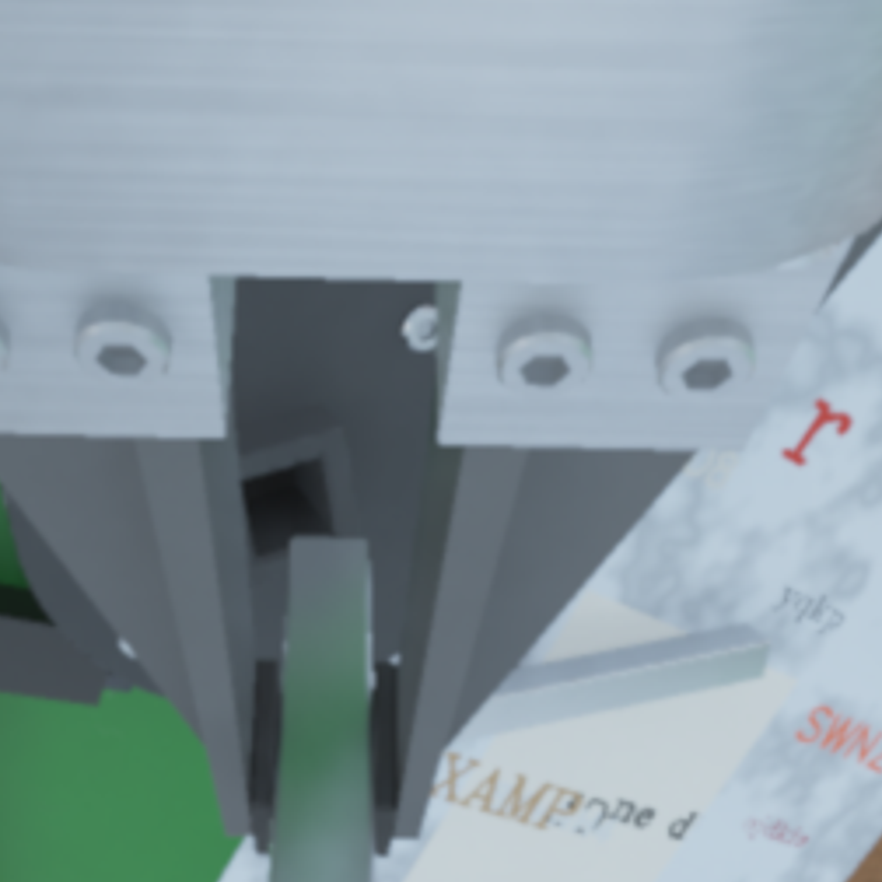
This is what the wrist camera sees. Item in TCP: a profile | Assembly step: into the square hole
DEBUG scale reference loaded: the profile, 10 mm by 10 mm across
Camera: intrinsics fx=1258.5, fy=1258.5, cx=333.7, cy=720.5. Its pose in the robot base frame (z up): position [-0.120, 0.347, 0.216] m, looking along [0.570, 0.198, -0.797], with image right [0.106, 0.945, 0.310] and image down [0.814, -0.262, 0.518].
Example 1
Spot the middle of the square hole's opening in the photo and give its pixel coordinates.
(289,510)
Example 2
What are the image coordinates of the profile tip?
(328,571)
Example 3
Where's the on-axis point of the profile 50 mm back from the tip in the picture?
(322,832)
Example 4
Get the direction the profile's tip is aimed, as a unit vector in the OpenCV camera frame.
[0.01, -0.62, 0.78]
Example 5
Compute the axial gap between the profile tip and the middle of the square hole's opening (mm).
11.3 mm
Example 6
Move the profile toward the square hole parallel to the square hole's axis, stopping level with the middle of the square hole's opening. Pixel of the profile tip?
(303,536)
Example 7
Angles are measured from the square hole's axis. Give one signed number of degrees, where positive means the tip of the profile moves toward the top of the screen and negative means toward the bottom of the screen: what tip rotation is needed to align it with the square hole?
-6
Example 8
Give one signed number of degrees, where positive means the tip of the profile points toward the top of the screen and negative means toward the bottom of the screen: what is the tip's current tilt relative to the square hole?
6
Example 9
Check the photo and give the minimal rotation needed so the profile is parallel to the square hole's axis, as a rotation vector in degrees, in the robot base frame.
[-19, -4, 0]
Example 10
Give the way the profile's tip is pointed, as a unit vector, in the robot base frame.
[-0.06, 0.33, -0.94]
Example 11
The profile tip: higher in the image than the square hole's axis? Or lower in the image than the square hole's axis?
Lower
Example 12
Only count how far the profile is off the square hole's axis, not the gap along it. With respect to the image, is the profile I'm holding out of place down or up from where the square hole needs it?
down
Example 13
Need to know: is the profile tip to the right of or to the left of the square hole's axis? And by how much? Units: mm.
Right, 1.9 mm
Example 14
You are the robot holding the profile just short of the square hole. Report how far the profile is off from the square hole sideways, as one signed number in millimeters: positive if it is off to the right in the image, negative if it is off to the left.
+1.9 mm
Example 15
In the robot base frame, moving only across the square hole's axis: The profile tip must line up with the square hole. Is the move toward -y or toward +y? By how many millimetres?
-y, 1.5 mm
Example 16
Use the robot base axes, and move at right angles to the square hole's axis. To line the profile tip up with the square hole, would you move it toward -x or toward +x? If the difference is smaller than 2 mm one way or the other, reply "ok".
-x
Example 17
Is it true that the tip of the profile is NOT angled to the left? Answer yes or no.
yes
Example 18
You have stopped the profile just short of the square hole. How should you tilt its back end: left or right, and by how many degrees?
Right, 18°
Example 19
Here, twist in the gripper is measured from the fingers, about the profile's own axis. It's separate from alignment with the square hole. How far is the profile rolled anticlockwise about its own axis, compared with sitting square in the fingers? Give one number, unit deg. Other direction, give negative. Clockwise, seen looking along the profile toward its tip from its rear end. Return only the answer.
-1
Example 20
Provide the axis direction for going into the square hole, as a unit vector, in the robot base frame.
[0.00, 0.00, -1.00]
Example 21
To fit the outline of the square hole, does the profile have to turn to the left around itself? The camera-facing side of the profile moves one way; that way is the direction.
Yes
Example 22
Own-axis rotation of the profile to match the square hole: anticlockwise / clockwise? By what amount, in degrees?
Anticlockwise, 10°
